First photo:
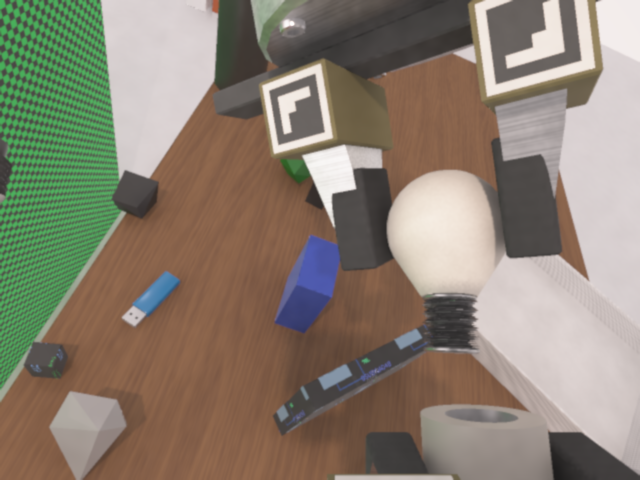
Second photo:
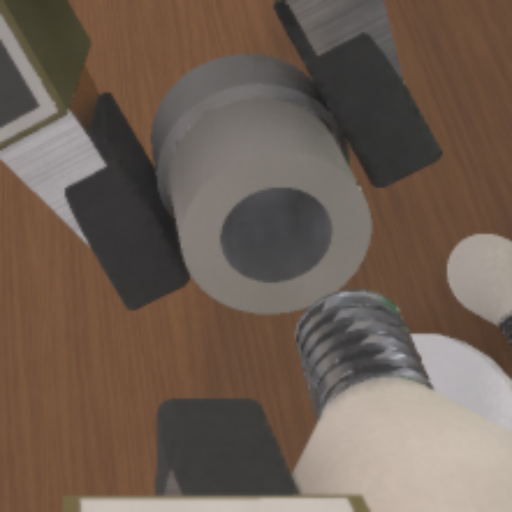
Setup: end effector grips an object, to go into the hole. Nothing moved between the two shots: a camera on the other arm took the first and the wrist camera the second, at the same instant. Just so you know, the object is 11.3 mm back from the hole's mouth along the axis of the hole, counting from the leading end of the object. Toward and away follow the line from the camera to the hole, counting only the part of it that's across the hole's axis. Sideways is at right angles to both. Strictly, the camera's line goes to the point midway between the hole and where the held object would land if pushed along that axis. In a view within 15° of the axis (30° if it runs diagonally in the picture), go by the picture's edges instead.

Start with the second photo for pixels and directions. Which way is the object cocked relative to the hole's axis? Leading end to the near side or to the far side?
Near side

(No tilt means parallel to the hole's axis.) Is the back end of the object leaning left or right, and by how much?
Left, 2°

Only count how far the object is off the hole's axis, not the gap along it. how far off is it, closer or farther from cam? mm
farther, 5.5 mm
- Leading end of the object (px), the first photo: (451, 352)
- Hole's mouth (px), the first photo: (480, 415)
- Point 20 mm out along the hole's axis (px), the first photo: (471, 310)
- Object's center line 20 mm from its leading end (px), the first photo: (447, 261)
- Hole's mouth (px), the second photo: (276, 235)
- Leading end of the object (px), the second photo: (348, 328)
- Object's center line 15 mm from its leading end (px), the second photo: (390, 450)
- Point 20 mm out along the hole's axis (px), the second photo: (320, 360)
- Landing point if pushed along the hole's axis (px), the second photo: (320, 261)
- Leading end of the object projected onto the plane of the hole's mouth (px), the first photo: (455, 409)
